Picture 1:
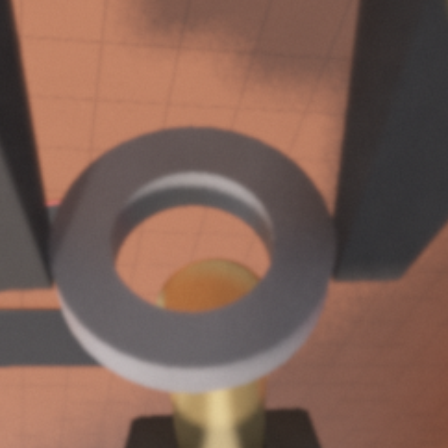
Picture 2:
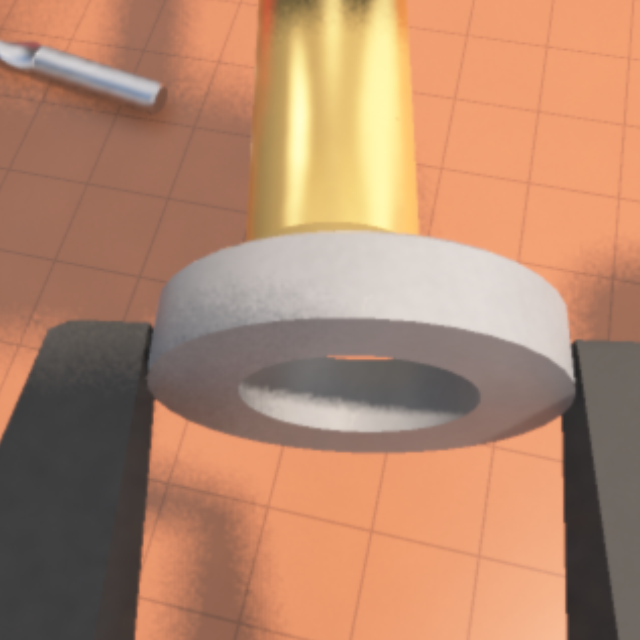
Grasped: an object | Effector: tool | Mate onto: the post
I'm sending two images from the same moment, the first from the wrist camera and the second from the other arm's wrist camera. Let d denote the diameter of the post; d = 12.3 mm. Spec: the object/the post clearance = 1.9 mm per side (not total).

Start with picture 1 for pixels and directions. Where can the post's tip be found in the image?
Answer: (213, 302)
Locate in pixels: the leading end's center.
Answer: (192, 270)
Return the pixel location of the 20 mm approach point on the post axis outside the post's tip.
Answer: (206, 174)
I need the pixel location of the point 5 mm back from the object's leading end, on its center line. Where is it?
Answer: (192, 242)
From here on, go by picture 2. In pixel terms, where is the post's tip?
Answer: (332, 271)
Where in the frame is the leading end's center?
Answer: (360, 320)
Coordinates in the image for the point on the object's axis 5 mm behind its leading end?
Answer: (359, 391)
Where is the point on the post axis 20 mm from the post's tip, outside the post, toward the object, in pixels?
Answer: (332, 591)
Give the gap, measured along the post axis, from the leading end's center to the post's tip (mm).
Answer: 2.7 mm
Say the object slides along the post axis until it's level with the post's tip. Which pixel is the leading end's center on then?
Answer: (360, 283)
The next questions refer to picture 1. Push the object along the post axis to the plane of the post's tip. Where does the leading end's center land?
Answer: (194, 285)
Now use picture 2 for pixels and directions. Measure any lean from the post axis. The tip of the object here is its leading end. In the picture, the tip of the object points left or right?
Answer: right
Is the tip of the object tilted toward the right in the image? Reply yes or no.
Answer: yes
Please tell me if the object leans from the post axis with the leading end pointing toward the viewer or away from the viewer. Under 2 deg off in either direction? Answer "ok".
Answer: ok
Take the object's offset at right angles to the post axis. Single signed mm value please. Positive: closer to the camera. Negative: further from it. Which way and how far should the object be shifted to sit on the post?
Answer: 2.3
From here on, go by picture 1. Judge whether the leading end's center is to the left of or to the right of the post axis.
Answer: Left
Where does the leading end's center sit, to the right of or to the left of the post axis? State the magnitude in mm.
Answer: Left, 1.9 mm
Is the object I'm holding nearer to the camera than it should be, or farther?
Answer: It's farther than it should be.
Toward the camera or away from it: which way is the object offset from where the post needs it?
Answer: Away
